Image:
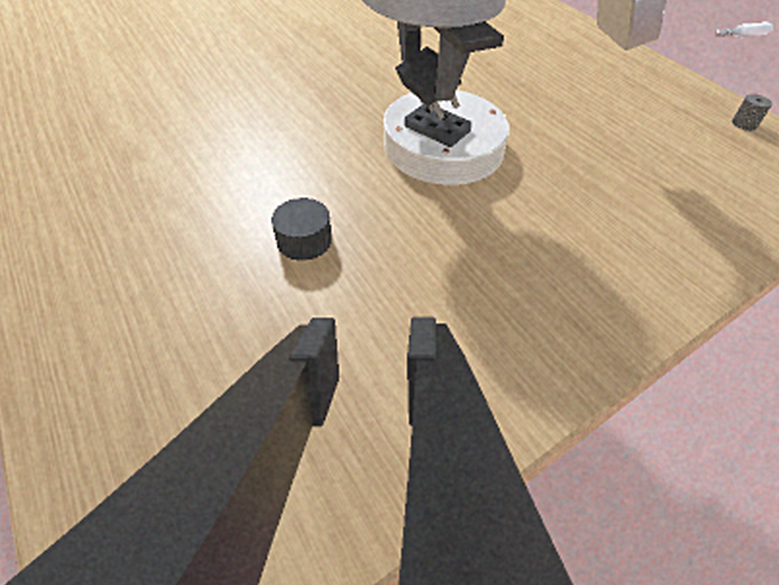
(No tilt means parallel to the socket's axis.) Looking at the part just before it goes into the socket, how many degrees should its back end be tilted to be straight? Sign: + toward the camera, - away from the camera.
-6°
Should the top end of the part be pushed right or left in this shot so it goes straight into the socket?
Right.
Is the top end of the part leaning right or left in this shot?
Left.
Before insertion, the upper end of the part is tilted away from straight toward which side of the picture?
Left
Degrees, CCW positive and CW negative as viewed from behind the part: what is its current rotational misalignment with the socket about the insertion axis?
-27°
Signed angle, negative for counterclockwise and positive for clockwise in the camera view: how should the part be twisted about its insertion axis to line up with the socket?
-27°
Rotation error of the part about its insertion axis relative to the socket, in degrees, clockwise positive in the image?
+27
